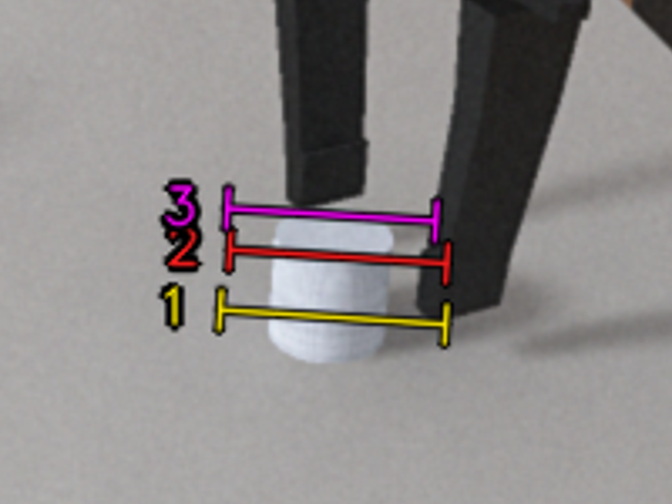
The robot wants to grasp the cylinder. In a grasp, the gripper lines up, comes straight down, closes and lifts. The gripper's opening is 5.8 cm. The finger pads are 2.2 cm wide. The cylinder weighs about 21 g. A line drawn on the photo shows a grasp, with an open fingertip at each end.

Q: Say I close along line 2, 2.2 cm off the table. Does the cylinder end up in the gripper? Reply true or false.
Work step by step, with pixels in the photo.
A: Open fingertips: (229, 249) and (446, 263)
Way in: clear.
The fingers overlap it by 0.8 cm from their tips.
Width at the pads: 3.0 cm
Once gripped, the pads press on it head-on.
Weight: about 21 g
Center of mass: (330, 284), 0.3 cm horizontally from the middle of where it's gripped
The pads can hold that.
Answer: true
